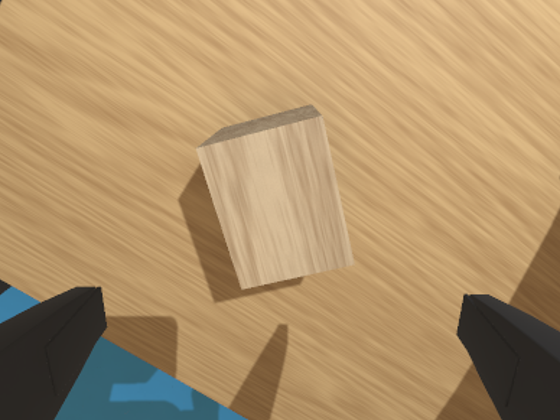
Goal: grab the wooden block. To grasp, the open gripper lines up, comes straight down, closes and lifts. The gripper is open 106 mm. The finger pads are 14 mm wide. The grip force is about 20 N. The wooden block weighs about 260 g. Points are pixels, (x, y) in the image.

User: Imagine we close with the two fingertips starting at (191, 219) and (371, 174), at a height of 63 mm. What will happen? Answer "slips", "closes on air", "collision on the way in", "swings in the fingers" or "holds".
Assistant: holds
